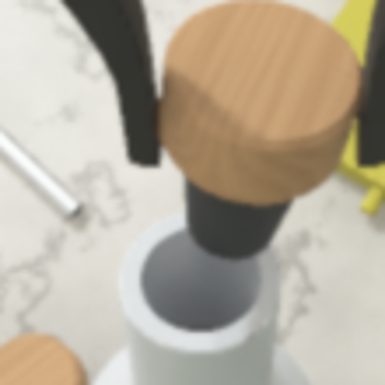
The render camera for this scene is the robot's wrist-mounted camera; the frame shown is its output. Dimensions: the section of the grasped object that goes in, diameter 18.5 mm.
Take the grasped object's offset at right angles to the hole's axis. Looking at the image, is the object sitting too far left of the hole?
No

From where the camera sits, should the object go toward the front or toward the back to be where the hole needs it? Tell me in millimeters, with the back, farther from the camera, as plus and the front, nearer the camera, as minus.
-6.9 mm

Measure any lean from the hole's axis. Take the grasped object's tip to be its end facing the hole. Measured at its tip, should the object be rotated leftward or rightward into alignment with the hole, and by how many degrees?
Rightward, 5.9°
